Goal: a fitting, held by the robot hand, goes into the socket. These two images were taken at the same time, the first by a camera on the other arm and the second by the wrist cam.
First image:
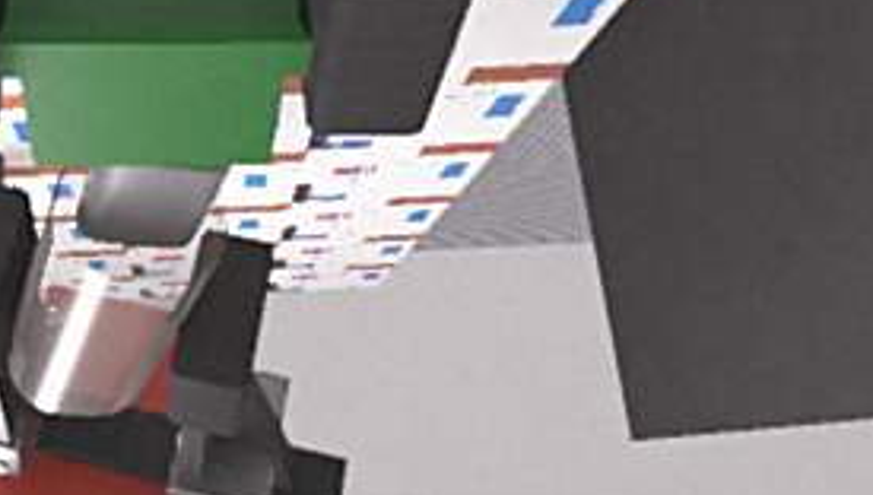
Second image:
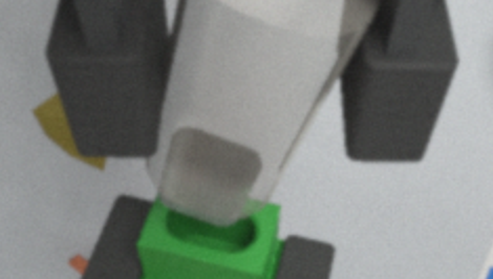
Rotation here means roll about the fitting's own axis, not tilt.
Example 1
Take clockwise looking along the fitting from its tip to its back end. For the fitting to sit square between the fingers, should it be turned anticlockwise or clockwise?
Clockwise

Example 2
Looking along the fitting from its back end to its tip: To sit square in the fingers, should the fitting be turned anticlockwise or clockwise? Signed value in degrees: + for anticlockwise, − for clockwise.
15

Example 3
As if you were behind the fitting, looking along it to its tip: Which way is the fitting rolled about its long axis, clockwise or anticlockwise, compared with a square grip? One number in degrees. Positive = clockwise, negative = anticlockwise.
15
